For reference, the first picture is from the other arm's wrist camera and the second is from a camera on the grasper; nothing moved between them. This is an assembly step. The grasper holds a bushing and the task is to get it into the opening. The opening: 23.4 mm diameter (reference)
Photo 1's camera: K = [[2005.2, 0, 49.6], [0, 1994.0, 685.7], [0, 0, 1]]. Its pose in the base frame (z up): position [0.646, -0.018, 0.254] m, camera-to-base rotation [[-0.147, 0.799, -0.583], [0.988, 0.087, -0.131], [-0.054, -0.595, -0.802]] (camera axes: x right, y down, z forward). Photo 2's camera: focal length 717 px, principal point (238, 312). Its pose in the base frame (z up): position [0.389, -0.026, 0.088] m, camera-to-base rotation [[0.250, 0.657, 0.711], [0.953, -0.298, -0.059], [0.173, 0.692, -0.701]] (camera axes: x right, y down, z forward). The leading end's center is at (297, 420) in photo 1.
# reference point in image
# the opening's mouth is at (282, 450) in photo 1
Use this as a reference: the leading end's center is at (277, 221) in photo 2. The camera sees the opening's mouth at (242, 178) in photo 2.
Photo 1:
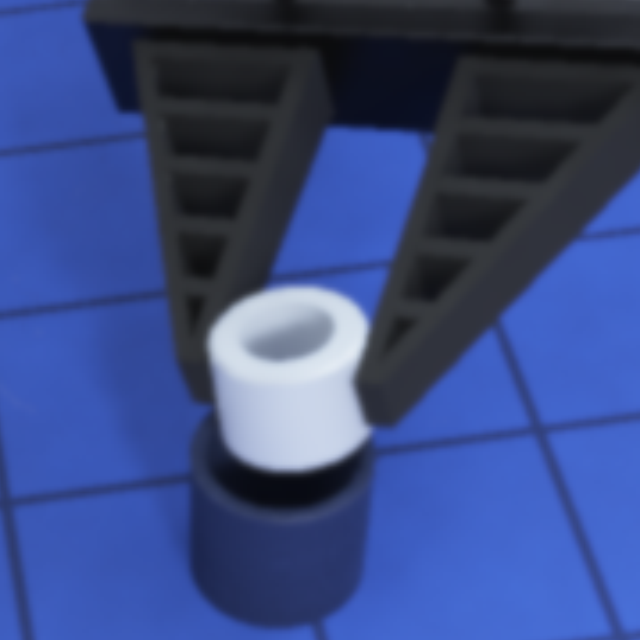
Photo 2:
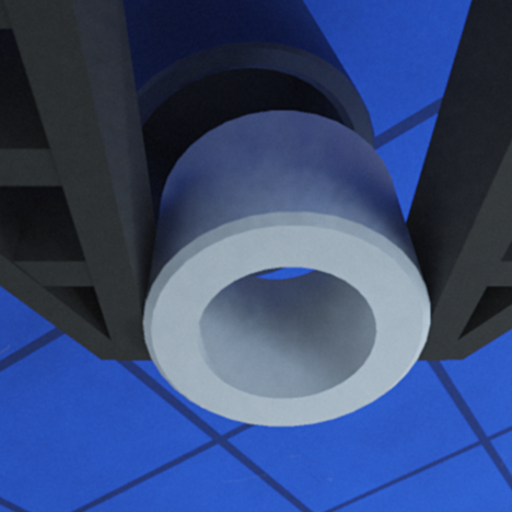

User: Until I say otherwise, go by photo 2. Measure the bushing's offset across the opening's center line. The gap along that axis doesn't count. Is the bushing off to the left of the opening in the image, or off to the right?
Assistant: It's off to the right.
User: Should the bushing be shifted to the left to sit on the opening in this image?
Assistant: Yes
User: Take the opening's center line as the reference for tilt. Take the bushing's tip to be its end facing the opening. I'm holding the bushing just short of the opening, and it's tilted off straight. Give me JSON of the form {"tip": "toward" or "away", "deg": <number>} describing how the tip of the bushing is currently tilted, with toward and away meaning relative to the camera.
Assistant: {"tip": "away", "deg": 6.4}
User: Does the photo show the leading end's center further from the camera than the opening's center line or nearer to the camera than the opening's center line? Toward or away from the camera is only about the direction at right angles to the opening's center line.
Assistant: Further
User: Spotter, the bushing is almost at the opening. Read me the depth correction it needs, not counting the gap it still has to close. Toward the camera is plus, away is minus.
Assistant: +0.7 mm
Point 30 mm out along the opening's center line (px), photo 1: (290, 305)
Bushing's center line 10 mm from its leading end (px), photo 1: (291, 367)
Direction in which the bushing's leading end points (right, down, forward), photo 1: [0.19, 0.68, 0.71]
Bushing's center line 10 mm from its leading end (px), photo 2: (282, 286)
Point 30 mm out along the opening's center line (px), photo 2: (313, 407)
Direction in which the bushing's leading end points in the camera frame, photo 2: [0.00, -0.65, 0.76]
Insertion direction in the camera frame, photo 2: [-0.17, -0.69, 0.70]
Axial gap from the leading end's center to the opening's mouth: 7.5 mm
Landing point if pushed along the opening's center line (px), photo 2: (262, 177)
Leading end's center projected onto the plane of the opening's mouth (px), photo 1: (295, 454)
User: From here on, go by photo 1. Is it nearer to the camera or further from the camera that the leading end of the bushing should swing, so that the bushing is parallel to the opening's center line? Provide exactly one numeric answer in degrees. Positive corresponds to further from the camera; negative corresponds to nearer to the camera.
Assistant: 6.5
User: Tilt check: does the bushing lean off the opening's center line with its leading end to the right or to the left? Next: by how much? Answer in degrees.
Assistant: 8.5° right
